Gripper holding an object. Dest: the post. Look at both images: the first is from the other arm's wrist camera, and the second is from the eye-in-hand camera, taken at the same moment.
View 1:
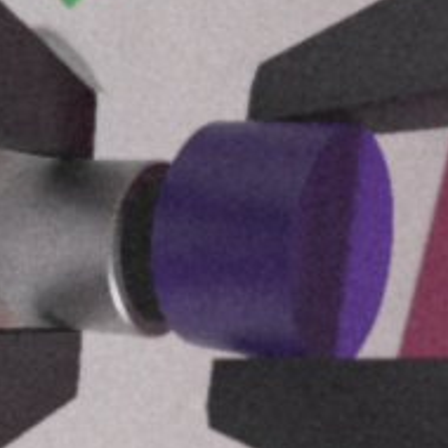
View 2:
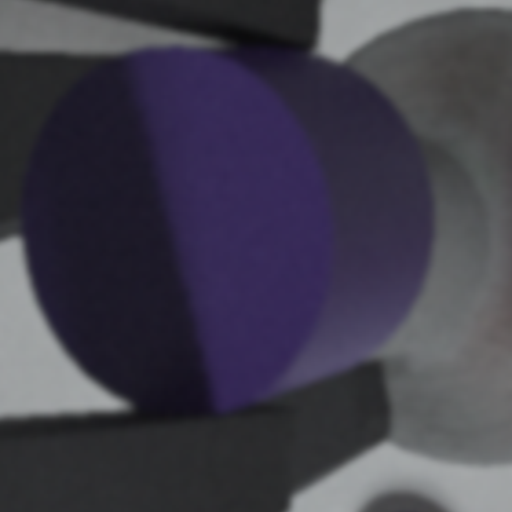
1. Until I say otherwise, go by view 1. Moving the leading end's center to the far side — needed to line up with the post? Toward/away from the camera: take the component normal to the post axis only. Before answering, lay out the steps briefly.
View 1: leading end at [215, 234], post at [163, 248]
View 2: leading end at [288, 214], post at [294, 246]
Let g be the gap along the axis, d the offset away from view 1's camera, and s the offset downward in view 1
s ≈ -1.9 mm
In view 1 it looks 5.8 mm out along the axis: 0.84 g + 0.54 d + 0.01 s = 5.8
In view 2 it looks 0.4 mm out along the axis: 0.51 g - 0.84 d - 0.19 s = 0.4
Solving: g = 5.0 mm, d = 3.0 mm
So: No
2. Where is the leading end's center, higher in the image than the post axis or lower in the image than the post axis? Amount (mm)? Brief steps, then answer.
Leading end at [215, 234], post at [163, 248]
Gap along the axis ≈ 4.9 mm
Pushed straight on, it lands at [177, 232]
Its miss has a component of 16.7 px toward the top of the picture
Scale that way ≈ 8.82 px/mm
Offset = 16.7 / 8.82 = 1.9 mm
So: Higher, 1.9 mm
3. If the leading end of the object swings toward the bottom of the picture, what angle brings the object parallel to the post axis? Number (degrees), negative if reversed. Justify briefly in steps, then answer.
Leading end at [215, 234]
10 mm back along its center line: [295, 243]
If it were straight, that would be at [297, 237]
The difference has a component of 6.3 px toward the bottom of the picture
At about 9.42 px/mm, that's 6.3 / 9.42 = 0.7 mm
Its back end leans asin(0.7 / 10) = 4° that way, so its leading end points toward the top of the picture
So: 4
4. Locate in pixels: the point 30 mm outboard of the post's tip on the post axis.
[426, 261]
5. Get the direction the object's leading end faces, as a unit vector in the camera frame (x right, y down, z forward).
[-0.82, -0.10, 0.57]
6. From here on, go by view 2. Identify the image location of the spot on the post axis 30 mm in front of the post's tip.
[52, 259]
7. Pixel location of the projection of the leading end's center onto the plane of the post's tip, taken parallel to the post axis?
[319, 214]
